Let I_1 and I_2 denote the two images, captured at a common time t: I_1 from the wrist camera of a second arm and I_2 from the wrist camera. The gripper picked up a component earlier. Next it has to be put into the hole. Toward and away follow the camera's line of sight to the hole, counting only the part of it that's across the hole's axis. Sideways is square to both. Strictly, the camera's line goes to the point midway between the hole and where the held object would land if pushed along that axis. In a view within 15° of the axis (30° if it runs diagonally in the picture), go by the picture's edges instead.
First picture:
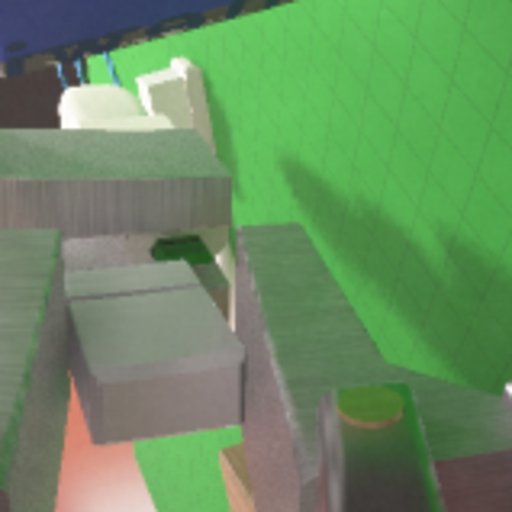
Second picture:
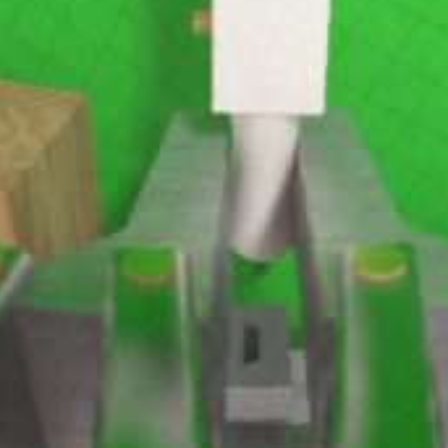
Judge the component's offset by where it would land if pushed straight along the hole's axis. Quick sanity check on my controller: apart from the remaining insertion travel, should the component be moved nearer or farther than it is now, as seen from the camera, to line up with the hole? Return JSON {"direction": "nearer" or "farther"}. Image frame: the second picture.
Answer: {"direction": "nearer"}

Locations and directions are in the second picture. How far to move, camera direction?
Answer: 10.0 mm toward the camera.

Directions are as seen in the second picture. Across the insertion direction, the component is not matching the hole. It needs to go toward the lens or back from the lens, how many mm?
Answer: Toward the lens, 10.0 mm.

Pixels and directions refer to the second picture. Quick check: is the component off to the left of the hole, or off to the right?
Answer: It's off to the right.

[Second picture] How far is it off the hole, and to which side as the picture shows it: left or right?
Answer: 1.6 mm to the right

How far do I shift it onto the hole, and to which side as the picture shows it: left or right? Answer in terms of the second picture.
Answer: 1.6 mm to the left

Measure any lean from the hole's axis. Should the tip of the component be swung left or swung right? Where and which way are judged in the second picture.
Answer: It should be swung right.

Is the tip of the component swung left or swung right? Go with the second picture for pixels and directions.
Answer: It's swung left.
